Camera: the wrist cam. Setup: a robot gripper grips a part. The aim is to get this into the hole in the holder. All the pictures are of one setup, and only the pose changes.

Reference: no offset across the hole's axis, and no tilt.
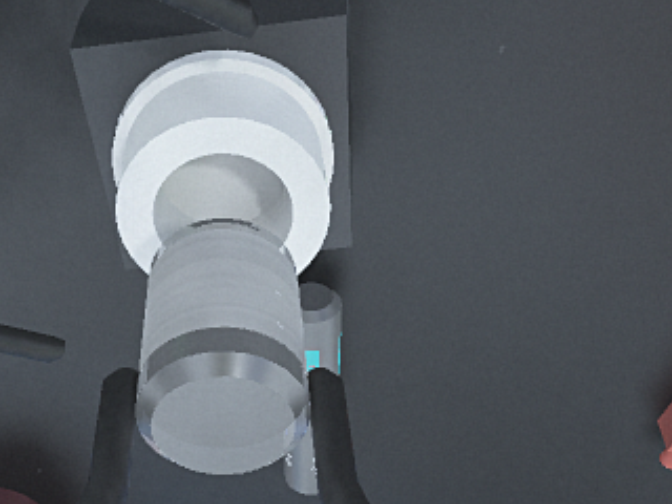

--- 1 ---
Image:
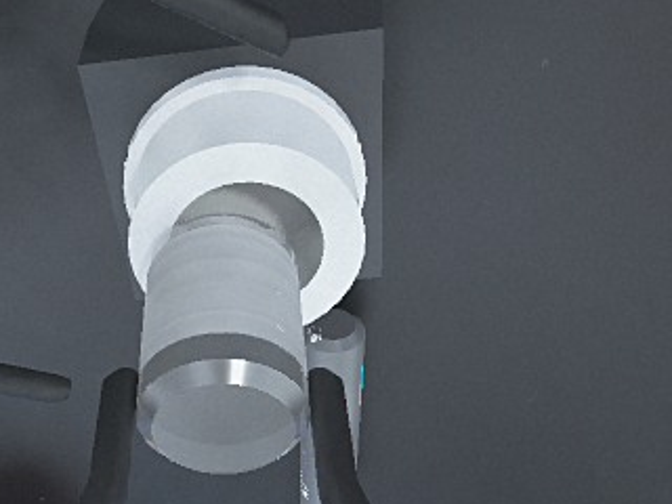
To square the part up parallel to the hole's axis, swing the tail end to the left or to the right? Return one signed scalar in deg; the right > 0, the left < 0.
0
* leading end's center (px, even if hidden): x=222, y=264
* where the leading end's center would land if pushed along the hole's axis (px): x=222, y=261
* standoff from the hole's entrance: 0.8 mm

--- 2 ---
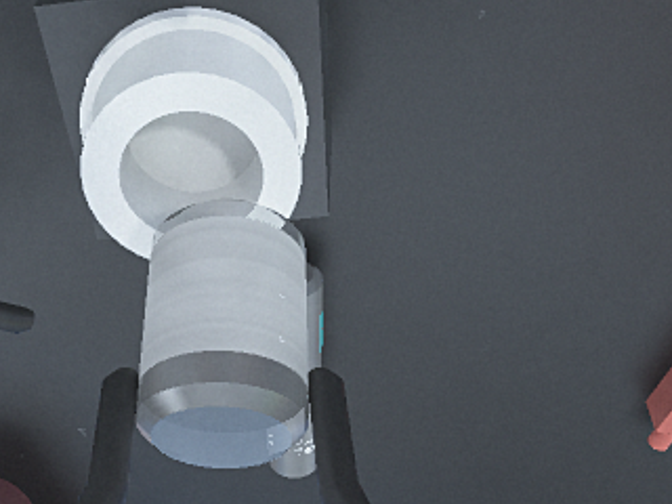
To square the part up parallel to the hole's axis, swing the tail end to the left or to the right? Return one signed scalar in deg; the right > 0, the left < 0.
+1
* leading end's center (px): x=228, y=240
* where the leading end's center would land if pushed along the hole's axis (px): x=228, y=179
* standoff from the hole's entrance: 16.5 mm

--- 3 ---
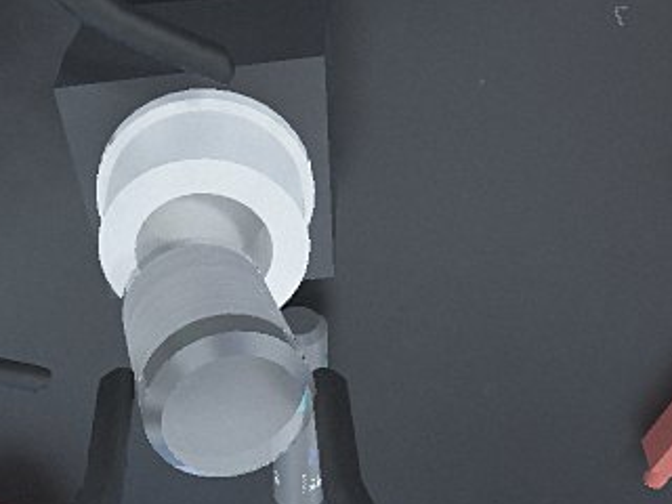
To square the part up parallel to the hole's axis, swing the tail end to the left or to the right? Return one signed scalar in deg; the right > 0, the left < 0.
-11
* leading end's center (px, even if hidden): x=191, y=297
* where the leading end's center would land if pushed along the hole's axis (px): x=194, y=245
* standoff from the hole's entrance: 13.5 mm

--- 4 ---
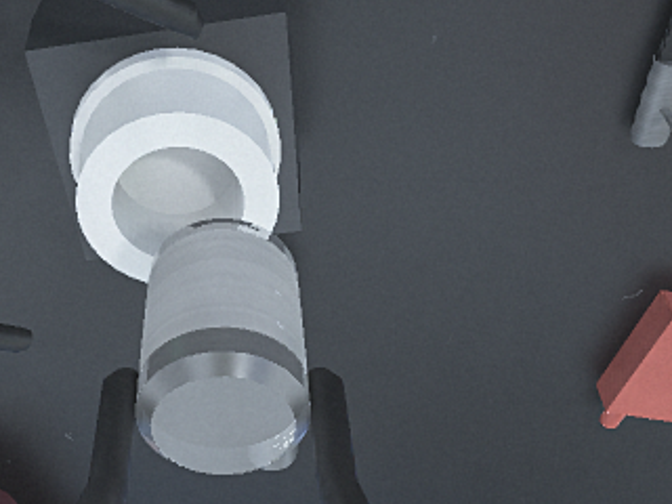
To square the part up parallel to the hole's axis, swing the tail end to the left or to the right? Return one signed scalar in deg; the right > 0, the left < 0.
+4
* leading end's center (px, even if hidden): x=223, y=272
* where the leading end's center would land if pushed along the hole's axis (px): x=214, y=188
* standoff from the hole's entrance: 22.9 mm

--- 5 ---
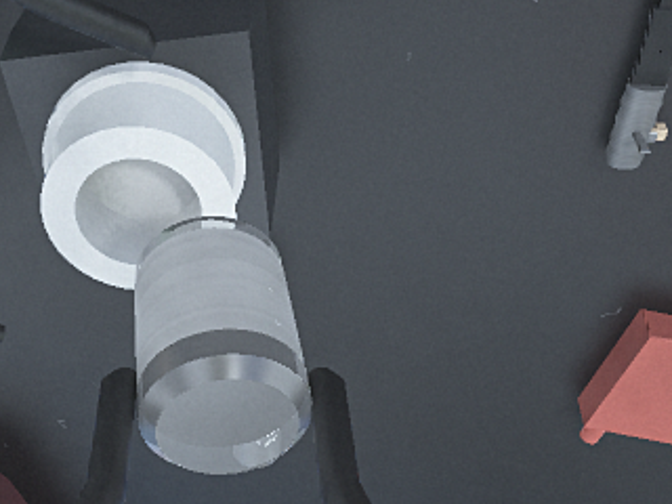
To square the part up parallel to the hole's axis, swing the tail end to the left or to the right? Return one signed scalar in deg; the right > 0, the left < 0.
-5
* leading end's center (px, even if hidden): x=207, y=269
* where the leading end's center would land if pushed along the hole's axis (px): x=209, y=170
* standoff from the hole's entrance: 26.6 mm

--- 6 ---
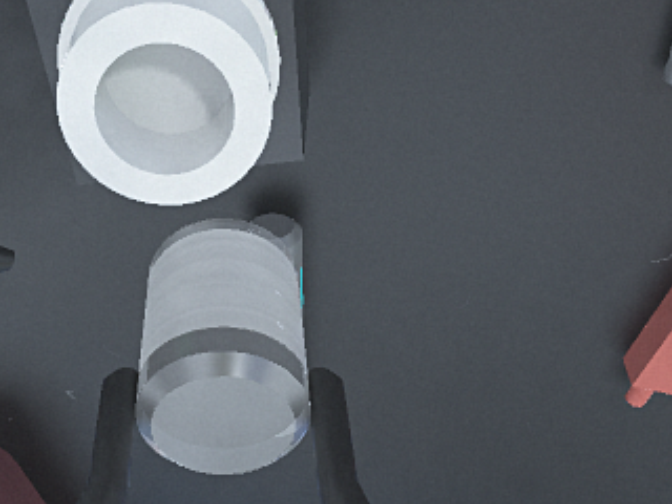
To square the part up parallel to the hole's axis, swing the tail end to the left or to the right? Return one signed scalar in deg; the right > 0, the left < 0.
0
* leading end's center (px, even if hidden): x=223, y=272
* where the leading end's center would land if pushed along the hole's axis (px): x=223, y=180
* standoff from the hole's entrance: 25.9 mm

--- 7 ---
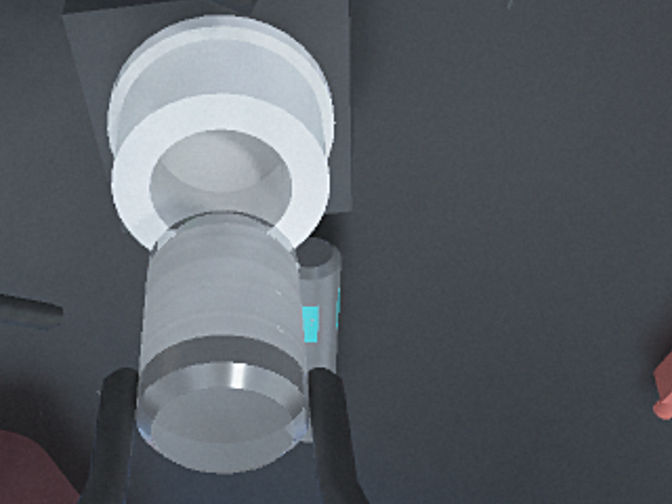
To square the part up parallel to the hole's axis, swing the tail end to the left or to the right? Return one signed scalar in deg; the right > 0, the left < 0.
0
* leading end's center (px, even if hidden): x=223, y=260
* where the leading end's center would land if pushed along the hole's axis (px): x=223, y=192
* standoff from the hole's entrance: 16.0 mm
